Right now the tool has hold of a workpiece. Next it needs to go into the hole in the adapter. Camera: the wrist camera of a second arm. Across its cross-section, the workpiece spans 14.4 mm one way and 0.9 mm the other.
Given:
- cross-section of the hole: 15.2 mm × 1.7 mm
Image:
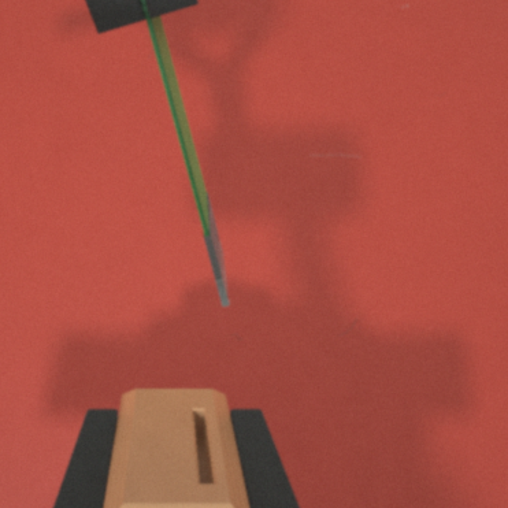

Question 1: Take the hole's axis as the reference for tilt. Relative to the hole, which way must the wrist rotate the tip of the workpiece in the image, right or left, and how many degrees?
Left, 14 degrees
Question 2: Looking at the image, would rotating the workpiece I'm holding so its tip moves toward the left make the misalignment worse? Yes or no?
No
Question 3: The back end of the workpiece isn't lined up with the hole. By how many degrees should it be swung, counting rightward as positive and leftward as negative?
+14°
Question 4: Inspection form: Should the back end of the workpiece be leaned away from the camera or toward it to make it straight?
The back end should be leaned 13° away from the camera.
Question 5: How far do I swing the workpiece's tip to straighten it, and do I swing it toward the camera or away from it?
13°, toward the camera
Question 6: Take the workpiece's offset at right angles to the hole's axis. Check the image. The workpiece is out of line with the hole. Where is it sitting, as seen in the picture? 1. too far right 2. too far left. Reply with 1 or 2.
1
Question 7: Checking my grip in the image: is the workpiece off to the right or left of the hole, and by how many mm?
Right, 2.3 mm
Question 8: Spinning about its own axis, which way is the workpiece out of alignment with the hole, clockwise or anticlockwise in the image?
It's out clockwise.
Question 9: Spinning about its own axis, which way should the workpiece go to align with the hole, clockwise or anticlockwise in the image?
It should go anticlockwise.
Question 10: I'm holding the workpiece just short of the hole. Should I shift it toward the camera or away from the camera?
I should shift it toward the camera.
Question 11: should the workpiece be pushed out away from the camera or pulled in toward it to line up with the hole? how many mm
pulled in toward the camera, 7.7 mm
